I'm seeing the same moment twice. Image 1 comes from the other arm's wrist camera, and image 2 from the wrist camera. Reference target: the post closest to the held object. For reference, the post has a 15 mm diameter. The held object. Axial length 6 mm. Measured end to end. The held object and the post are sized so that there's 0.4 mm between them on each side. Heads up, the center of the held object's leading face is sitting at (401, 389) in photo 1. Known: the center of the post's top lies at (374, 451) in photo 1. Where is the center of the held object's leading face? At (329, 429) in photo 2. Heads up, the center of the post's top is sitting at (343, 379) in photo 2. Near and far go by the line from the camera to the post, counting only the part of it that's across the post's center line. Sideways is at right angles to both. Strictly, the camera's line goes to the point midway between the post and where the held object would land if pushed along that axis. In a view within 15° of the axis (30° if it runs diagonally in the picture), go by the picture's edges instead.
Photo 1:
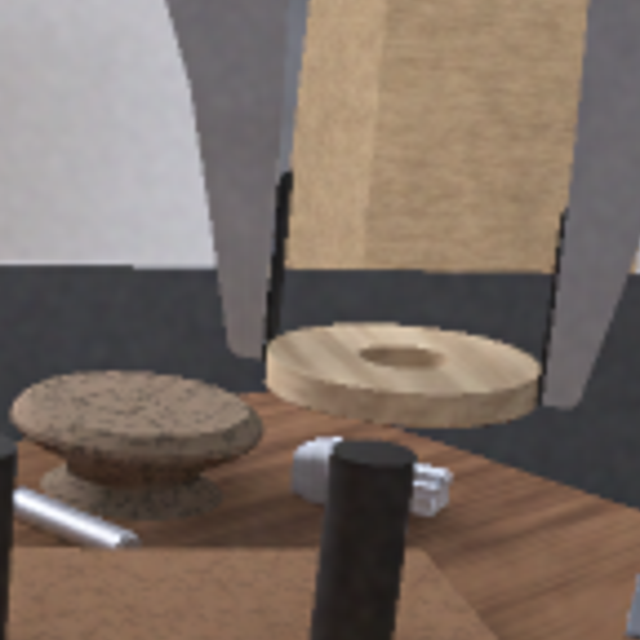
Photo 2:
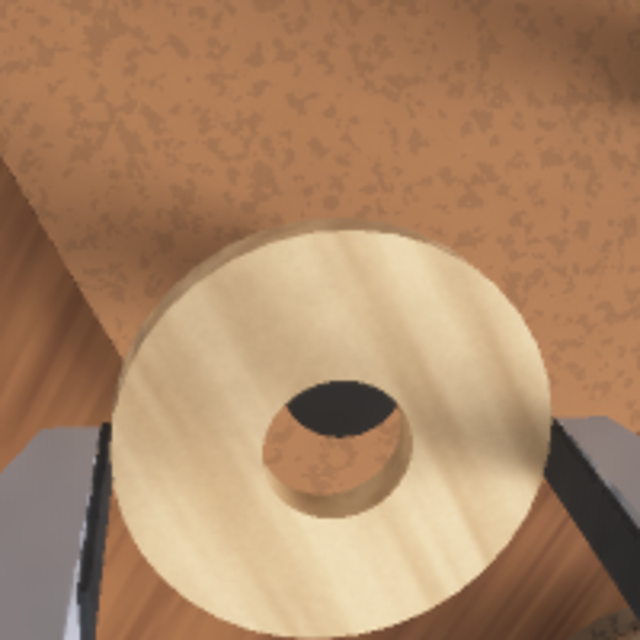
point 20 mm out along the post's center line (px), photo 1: (386, 339)
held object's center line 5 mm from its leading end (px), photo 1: (403, 361)
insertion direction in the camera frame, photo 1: [-0.06, 0.96, 0.26]
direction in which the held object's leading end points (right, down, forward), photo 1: [-0.03, 0.97, 0.25]
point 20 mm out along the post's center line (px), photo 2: (373, 452)
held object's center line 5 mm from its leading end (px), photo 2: (337, 448)
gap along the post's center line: 11.5 mm
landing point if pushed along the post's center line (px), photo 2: (315, 389)
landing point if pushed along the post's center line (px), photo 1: (394, 453)
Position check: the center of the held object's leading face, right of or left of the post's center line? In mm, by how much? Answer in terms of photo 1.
right, 3.4 mm
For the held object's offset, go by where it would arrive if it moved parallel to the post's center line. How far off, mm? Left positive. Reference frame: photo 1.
-3.4 mm
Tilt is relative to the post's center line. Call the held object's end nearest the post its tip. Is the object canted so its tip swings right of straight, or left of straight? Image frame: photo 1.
Right
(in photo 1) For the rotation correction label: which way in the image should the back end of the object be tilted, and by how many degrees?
Right, 2°
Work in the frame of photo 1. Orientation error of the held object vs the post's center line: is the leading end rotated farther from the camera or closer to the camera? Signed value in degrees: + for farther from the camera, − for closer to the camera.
0
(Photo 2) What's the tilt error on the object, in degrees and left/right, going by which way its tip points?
2° left
